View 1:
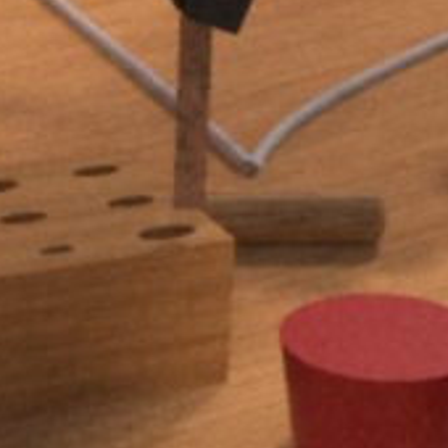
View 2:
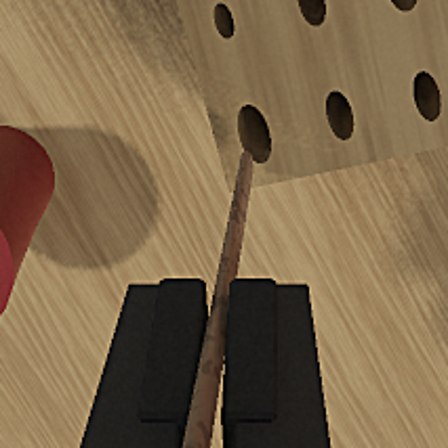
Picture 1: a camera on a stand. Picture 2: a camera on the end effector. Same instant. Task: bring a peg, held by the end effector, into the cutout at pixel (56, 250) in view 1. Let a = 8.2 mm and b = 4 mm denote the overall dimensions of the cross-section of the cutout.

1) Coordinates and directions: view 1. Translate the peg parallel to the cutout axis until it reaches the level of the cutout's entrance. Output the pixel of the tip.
(188, 233)
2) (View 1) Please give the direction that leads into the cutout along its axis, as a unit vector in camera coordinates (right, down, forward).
[-0.01, 0.87, 0.50]
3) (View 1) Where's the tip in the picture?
(189, 207)
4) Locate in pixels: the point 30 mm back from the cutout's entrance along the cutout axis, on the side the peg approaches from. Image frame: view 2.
(203, 67)
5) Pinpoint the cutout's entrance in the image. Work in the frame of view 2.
(223, 21)
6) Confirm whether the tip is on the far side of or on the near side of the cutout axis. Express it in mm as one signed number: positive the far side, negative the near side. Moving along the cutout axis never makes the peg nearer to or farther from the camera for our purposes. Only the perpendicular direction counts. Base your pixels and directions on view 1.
10.7
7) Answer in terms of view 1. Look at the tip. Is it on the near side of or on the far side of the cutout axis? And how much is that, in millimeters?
far side, 10.7 mm
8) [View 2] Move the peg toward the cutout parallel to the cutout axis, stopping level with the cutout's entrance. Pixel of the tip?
(248, 153)
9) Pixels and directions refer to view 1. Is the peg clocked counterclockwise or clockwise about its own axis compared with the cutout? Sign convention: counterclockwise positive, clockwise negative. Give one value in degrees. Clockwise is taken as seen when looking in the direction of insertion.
-14.1
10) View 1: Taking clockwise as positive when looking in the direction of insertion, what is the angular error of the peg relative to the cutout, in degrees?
14.1°
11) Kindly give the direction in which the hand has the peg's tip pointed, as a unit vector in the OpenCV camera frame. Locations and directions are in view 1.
[-0.01, 0.87, 0.50]
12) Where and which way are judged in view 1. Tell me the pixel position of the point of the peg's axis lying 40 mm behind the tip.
(196, 29)
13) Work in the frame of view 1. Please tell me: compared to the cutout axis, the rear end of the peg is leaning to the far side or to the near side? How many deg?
0.0 deg
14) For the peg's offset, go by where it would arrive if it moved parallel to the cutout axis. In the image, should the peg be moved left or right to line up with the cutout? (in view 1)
Left
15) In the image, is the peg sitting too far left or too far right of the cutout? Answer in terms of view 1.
Right
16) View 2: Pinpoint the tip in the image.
(246, 166)
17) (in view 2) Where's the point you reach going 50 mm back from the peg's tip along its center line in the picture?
(217, 330)
